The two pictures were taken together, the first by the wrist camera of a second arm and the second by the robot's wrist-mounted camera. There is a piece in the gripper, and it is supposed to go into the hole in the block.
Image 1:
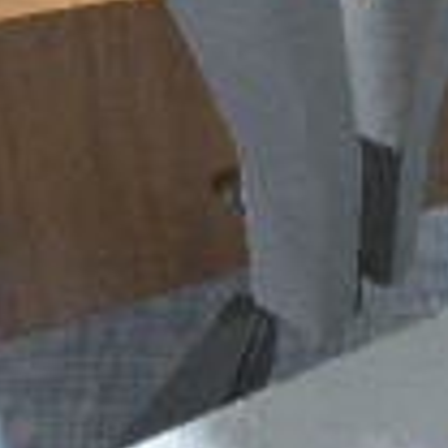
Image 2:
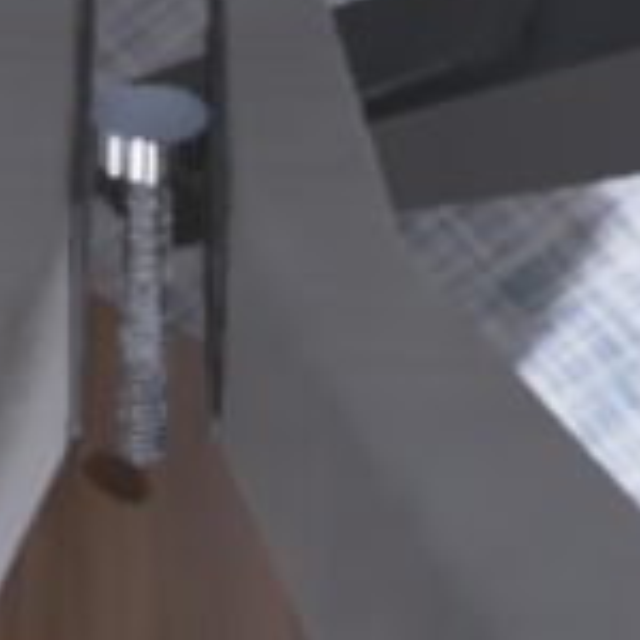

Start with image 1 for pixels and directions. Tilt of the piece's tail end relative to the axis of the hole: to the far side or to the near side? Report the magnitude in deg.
far side, 11°
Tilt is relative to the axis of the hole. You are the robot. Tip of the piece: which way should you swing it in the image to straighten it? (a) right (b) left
a
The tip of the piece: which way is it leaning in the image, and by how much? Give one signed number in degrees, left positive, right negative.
23°
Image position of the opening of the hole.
(226, 182)
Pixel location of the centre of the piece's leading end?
(226, 192)
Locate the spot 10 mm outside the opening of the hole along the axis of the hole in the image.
(251, 219)
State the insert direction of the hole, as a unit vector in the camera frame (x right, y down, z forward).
[-0.51, -0.56, 0.65]
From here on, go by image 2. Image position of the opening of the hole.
(119, 472)
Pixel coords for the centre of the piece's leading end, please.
(141, 451)
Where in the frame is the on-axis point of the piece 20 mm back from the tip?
(148, 167)
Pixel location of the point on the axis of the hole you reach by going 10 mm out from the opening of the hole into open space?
(191, 349)
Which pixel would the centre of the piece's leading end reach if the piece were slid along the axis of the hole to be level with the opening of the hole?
(129, 472)
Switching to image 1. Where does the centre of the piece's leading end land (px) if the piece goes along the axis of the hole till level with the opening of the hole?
(222, 186)
